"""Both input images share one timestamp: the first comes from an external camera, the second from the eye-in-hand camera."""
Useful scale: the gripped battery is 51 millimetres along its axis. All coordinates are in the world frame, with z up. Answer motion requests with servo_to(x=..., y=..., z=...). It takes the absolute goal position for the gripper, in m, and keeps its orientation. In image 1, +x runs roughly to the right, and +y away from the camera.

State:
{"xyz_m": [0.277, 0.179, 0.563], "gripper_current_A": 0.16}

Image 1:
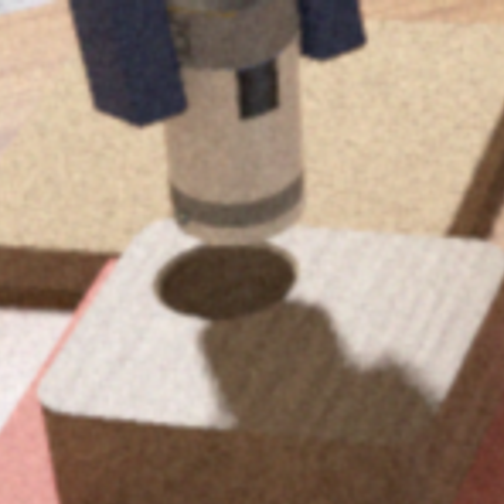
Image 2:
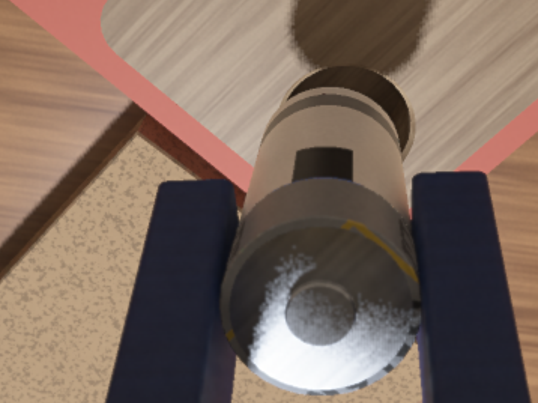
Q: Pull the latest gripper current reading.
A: 0.16 A

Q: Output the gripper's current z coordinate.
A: 0.563

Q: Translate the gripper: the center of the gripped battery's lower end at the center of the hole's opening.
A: servo_to(x=0.273, y=0.181, z=0.546)
